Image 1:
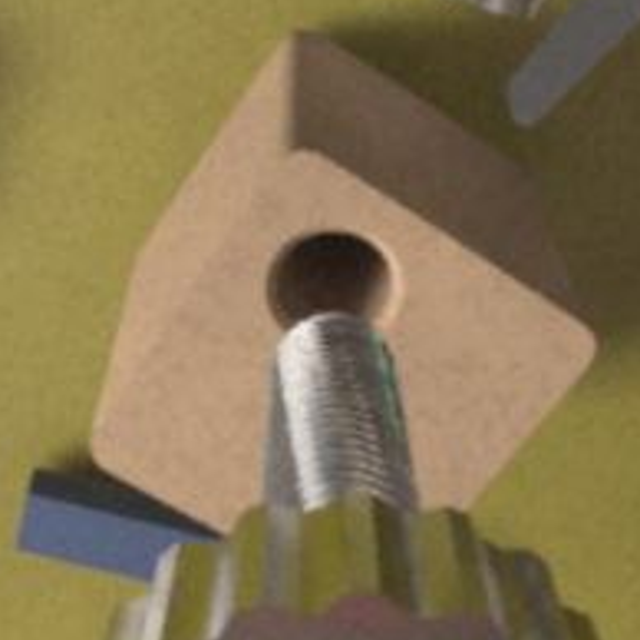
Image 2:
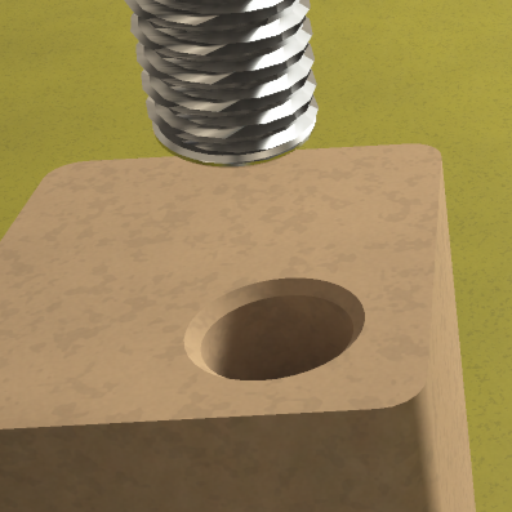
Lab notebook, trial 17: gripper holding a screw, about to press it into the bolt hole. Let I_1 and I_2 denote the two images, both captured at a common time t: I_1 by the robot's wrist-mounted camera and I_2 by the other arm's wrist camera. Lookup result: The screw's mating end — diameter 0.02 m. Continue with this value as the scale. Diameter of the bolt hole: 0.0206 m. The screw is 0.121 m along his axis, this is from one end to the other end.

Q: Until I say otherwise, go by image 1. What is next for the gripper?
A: Tilt the screw's rear end 10° to the far side, pivoting on its tip. Move the screw 0.7 mm right and 0.8 mm to the near side. Then push it straight in.
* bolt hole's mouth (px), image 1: (334, 289)
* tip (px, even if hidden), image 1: (334, 371)
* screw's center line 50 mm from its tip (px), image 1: (339, 499)
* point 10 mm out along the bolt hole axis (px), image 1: (335, 314)
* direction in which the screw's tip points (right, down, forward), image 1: [-0.02, -0.39, 0.92]
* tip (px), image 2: (236, 125)
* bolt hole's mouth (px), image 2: (275, 325)
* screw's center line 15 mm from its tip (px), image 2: (221, 10)
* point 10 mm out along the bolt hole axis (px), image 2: (262, 262)
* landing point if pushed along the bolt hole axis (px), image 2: (277, 321)
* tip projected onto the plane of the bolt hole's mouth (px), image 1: (330, 293)

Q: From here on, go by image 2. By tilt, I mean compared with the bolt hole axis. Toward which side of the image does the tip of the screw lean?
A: Left

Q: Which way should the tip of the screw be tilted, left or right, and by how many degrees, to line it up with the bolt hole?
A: Right, 4 degrees
